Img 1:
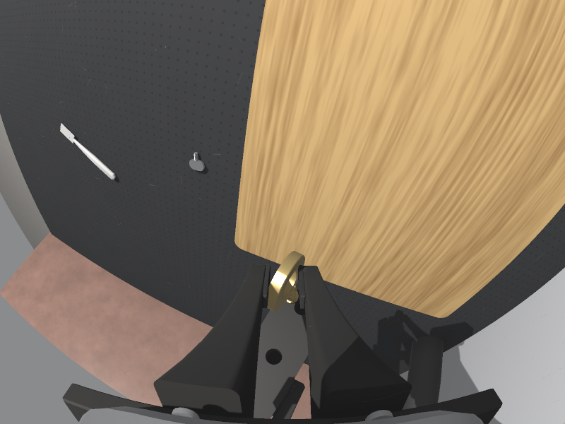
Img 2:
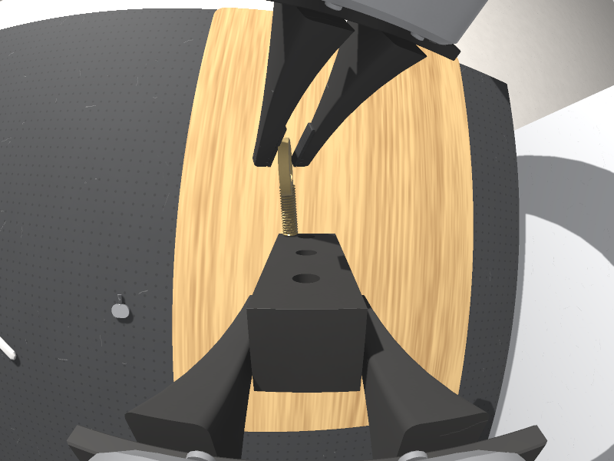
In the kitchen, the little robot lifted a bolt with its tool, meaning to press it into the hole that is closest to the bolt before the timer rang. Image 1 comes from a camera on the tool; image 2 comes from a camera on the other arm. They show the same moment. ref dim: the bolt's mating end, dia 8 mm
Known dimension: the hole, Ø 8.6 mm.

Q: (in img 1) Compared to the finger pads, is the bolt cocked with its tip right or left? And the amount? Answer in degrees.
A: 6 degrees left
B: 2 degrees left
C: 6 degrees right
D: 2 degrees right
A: C
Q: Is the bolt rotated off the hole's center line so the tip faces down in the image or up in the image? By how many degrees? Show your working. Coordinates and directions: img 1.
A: Tip at [291, 296]
30 mm back along its center line: [286, 283]
If it were straight, that would be at [293, 278]
The difference has a component of 4.8 px down in the image
At about 2.11 px/mm, that's 4.8 / 2.11 = 2.3 mm
Its tail end leans asin(2.3 / 30) = 4° that way, so its tip points up in the image
Final answer: 4 degrees up
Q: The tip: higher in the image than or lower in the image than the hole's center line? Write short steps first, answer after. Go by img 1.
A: Tip at [291, 296], hole at [302, 307]
Gap along the axis ≈ 1.0 mm
Pushed straight in, it lands at [291, 296]
Its miss has a component of 10.8 px up in the image
Scale that way ≈ 1.76 px/mm
Offset = 10.8 / 1.76 = 6.1 mm
Final answer: higher
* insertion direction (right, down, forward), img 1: [0.00, 0.53, 0.85]
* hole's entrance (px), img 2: [306, 236]
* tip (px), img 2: [290, 233]
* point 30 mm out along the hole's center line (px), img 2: [306, 175]
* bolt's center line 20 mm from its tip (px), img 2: [287, 194]
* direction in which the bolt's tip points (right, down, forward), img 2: [0.05, 0.95, 0.30]
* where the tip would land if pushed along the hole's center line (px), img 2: [290, 235]
